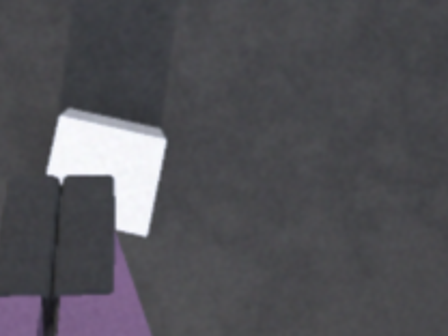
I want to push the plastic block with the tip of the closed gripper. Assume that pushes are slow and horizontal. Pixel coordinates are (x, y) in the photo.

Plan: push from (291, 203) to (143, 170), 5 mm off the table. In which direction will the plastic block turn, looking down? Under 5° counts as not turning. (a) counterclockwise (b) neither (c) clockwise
b
